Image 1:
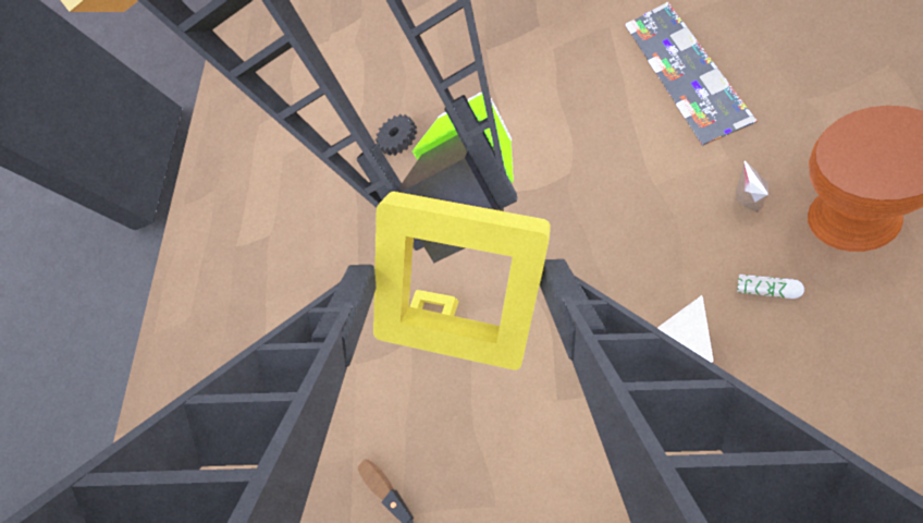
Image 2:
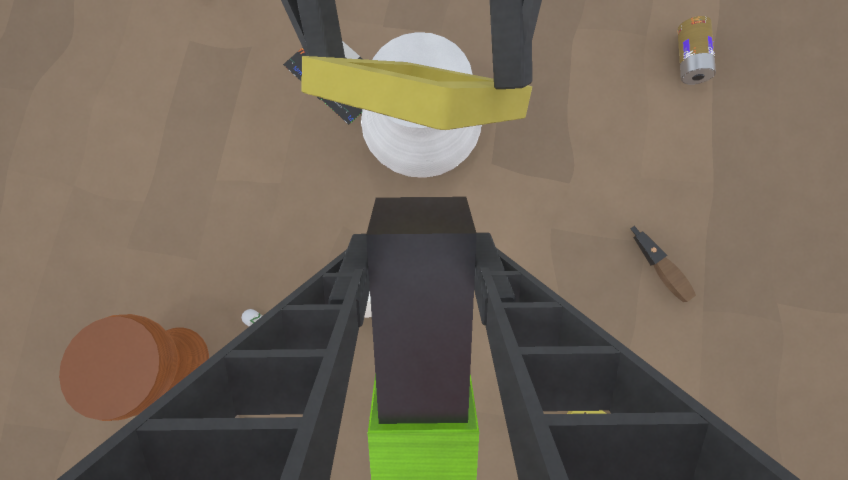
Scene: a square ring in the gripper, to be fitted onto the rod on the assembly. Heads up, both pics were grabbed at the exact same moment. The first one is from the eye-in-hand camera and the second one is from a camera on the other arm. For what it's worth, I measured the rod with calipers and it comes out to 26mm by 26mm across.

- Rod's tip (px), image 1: (448, 213)
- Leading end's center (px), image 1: (459, 276)
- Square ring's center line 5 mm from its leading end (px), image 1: (455, 285)
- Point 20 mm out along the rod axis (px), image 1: (441, 236)
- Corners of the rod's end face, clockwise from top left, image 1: (392, 196), (464, 157), (503, 229), (433, 263)
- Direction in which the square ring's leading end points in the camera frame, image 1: [0.20, -0.47, 0.86]
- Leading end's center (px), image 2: (418, 105)
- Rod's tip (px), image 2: (421, 213)
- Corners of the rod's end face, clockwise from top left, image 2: (375, 197), (466, 196), (476, 233), (366, 234)
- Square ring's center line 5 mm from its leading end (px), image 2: (421, 85)
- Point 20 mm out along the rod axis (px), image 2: (420, 136)
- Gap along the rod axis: 25.7 mm
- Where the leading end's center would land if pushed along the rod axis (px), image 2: (419, 199)
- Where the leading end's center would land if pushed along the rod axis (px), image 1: (465, 241)

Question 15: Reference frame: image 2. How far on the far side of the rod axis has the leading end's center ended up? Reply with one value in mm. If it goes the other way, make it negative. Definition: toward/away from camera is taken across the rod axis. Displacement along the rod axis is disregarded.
10.8

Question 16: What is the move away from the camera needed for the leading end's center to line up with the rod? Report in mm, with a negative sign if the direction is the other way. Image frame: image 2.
-10.8

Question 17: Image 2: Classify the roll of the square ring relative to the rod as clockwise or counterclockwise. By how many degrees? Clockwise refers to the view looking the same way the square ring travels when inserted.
Clockwise, 36°

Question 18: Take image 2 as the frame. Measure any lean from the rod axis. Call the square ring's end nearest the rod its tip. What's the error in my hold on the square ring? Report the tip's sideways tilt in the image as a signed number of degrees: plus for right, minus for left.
-8°

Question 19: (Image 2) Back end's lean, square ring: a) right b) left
a

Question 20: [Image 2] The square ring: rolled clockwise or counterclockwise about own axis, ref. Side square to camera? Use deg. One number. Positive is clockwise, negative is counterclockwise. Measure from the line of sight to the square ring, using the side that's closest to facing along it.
35

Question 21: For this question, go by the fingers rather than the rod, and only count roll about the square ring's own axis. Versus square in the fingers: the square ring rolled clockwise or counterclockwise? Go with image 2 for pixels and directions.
Clockwise

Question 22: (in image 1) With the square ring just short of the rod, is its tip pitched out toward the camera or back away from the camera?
Out toward the camera

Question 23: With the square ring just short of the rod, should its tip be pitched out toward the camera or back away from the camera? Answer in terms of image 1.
Back away from the camera
